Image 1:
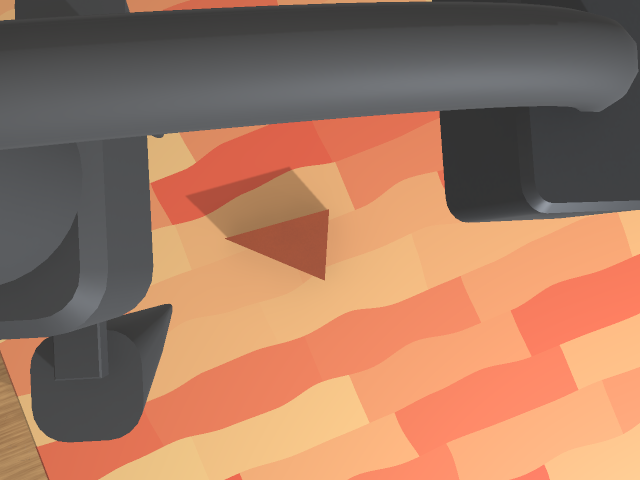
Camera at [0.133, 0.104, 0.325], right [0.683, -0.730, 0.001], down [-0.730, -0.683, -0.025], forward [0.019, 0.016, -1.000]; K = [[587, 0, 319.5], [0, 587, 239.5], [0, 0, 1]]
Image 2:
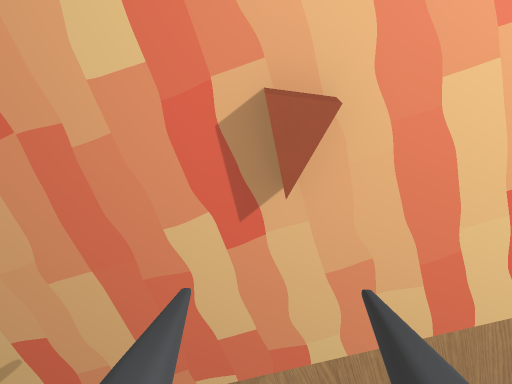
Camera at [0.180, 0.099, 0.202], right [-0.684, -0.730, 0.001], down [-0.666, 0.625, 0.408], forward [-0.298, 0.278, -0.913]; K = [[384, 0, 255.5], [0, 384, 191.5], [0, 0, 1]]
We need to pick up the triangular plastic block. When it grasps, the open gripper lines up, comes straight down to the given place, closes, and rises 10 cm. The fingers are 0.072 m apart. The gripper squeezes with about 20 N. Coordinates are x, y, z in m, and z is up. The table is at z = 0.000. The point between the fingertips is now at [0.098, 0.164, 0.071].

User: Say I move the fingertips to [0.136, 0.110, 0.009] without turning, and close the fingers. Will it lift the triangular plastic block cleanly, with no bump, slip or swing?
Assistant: Yes.
